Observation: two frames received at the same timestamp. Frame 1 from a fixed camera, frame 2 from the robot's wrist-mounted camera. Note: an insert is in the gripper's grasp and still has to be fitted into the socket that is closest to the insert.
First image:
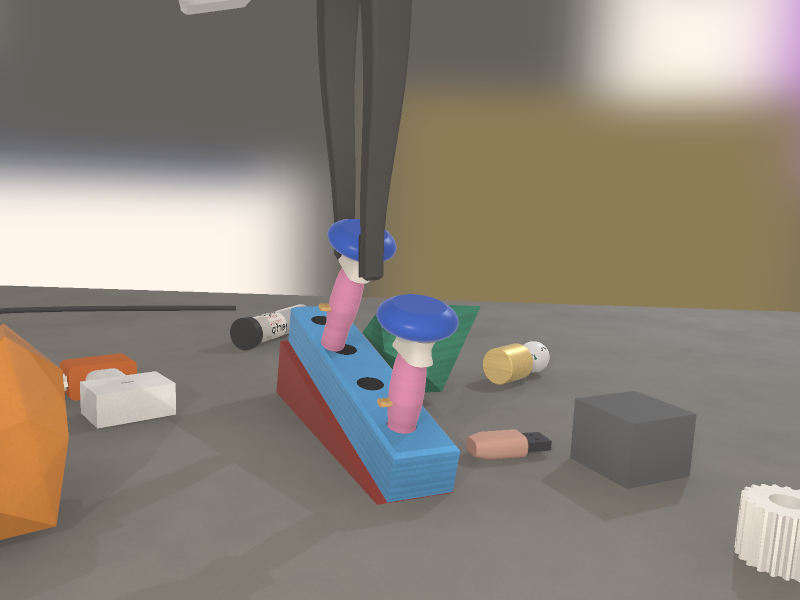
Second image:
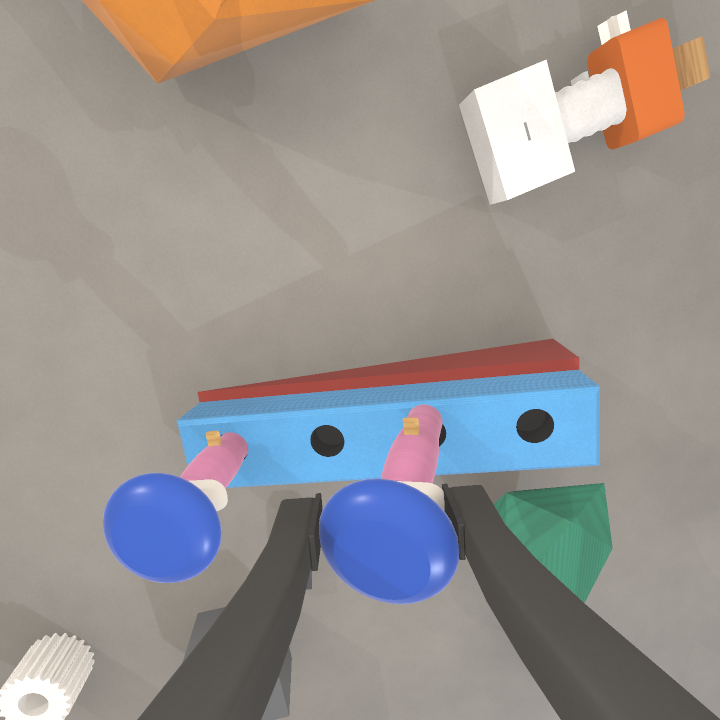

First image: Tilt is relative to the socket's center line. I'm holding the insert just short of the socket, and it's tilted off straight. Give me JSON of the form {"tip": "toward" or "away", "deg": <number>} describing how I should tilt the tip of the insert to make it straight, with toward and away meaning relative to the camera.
{"tip": "toward", "deg": 8}
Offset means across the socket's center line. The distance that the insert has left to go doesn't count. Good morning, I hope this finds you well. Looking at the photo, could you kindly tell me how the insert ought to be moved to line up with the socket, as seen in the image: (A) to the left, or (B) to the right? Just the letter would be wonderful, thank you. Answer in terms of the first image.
B
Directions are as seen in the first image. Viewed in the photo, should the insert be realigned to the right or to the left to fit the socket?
Right
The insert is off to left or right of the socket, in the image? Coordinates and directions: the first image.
Left
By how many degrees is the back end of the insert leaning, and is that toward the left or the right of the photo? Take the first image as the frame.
9°, toward the right.
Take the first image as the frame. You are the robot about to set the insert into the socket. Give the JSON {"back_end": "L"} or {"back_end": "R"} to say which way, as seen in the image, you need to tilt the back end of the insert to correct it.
{"back_end": "L"}
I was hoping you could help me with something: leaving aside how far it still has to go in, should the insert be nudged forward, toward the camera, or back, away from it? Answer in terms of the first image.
back
